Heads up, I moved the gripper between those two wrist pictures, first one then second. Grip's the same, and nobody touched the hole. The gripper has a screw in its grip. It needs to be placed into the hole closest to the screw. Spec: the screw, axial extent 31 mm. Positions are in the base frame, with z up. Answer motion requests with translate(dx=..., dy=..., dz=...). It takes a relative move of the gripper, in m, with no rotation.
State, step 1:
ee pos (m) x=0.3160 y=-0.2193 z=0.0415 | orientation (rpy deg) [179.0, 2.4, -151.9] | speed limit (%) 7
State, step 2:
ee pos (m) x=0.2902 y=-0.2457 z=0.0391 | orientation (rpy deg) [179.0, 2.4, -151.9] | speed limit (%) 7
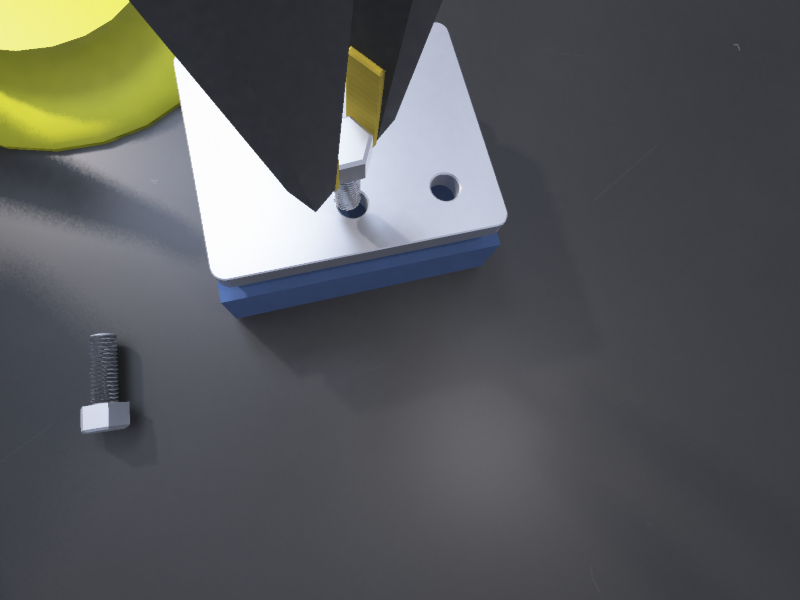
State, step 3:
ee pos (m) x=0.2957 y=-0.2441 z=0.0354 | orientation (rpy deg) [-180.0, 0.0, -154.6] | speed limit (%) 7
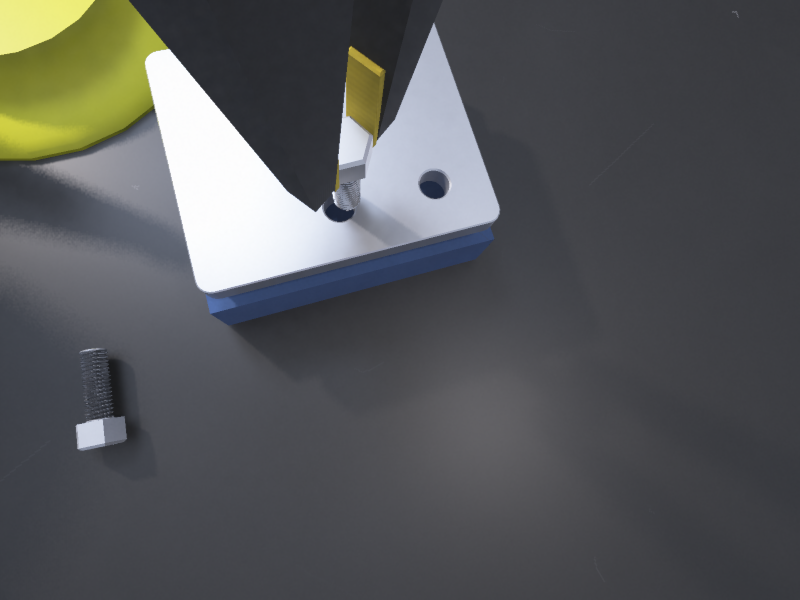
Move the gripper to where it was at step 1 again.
translate(dx=0.0203, dy=0.0248, dz=0.0061)

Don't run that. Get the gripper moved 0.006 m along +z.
translate(dx=0.0000, dy=0.0000, dz=0.0060)

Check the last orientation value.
[-180.0, 0.0, -154.6]
